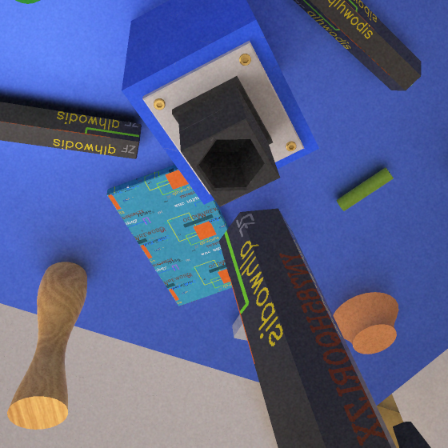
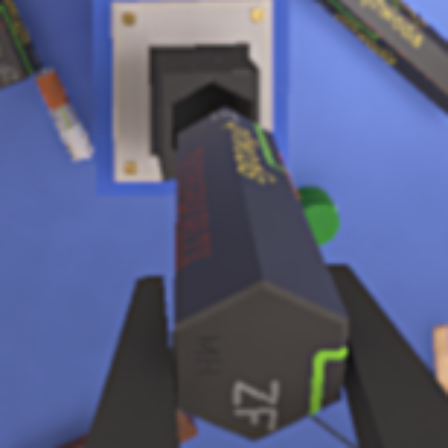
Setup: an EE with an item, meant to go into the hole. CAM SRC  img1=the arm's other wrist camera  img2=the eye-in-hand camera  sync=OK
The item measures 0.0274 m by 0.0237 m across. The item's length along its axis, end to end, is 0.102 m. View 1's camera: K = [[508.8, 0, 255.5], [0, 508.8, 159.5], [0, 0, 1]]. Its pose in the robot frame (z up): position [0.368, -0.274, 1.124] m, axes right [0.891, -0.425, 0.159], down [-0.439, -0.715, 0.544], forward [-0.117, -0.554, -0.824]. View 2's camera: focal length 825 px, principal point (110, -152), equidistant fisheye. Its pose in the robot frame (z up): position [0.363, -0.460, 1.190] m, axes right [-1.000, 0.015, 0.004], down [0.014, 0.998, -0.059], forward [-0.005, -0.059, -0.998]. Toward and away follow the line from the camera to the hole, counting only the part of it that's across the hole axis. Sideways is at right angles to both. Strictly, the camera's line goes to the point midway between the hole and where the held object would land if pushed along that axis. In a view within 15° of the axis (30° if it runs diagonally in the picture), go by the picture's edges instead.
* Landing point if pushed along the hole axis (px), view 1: (240, 169)
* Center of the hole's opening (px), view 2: (211, 126)
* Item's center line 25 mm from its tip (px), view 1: (275, 285)
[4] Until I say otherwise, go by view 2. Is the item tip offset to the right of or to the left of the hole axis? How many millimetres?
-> 0.5 mm left
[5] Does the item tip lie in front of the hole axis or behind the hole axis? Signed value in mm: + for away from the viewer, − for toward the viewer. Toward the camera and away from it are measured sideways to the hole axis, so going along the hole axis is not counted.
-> -4.0
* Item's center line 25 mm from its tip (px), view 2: (229, 190)
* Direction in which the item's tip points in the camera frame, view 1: [-0.25, -0.52, 0.82]
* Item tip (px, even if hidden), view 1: (256, 235)
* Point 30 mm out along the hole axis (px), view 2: (225, 156)
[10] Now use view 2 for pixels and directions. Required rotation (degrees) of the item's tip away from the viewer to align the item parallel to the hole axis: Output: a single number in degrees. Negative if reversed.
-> -3
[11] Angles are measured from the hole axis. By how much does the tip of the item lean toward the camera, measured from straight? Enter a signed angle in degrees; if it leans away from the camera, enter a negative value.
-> -3°
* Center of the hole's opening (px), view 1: (232, 165)
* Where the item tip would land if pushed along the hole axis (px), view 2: (204, 116)
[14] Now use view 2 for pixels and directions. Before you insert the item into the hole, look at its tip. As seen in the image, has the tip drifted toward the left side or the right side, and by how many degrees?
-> The right side, 4 degrees
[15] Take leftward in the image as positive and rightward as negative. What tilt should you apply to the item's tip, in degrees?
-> 4°
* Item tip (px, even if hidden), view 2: (224, 158)
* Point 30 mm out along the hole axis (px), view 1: (242, 209)
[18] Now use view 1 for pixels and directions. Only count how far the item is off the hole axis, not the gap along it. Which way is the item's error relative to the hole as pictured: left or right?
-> Right
